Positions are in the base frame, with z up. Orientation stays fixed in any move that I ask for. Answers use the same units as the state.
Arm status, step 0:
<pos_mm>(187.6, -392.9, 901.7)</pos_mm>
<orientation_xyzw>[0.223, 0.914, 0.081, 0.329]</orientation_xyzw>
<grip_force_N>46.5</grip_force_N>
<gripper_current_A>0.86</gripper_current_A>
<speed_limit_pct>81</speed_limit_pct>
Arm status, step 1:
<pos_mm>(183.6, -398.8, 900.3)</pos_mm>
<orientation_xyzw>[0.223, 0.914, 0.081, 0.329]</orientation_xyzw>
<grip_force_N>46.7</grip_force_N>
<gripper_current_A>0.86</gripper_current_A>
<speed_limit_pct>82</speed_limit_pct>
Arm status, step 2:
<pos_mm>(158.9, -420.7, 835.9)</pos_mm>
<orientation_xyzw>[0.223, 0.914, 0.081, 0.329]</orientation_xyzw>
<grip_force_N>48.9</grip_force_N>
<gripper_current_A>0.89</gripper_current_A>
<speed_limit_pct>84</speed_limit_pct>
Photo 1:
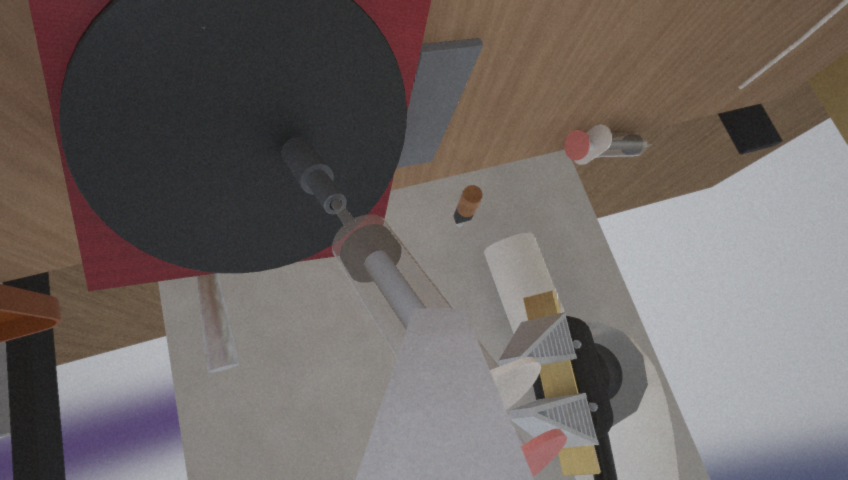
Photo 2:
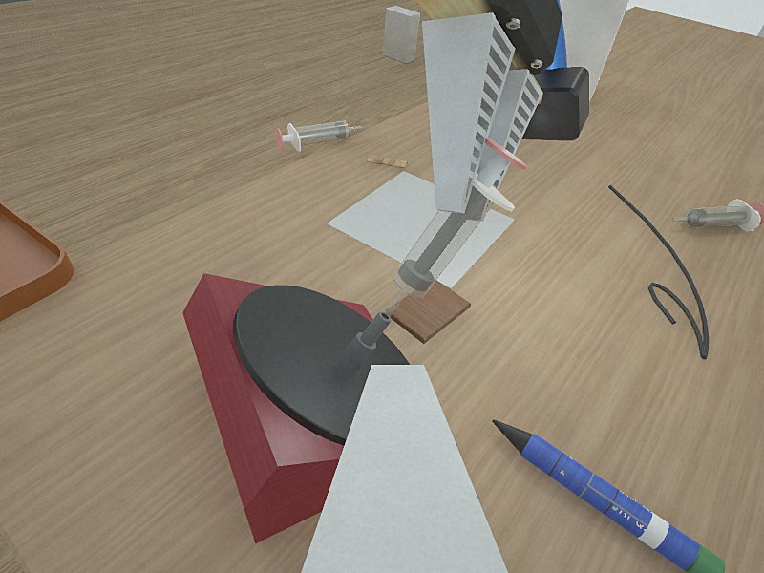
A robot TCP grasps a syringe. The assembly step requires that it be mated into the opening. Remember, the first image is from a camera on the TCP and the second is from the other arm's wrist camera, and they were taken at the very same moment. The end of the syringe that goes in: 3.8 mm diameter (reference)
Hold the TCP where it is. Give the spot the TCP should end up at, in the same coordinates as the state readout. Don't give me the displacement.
(158.9, -420.7, 835.9)
